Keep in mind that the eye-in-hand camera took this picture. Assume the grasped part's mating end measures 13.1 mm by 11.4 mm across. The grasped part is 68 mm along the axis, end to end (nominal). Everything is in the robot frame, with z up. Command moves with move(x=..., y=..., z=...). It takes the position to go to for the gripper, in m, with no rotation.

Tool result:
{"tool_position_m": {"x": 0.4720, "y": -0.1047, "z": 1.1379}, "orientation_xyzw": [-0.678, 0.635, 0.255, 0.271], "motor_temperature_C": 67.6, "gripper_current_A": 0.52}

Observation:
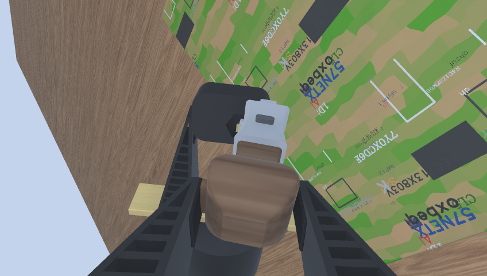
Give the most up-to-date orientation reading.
[-0.678, 0.635, 0.255, 0.271]
